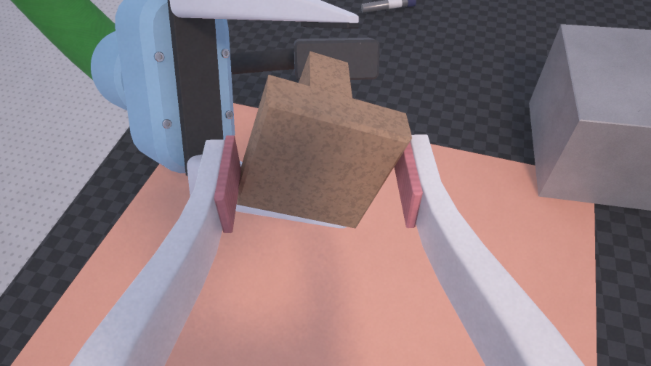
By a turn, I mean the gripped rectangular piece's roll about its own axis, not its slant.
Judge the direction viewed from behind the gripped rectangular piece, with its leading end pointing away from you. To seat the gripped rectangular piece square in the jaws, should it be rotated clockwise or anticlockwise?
Anticlockwise
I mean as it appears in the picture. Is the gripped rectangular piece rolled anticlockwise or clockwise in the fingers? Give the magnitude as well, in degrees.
20 degrees clockwise
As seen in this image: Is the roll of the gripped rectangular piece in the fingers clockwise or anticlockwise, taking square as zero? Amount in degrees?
20 degrees clockwise
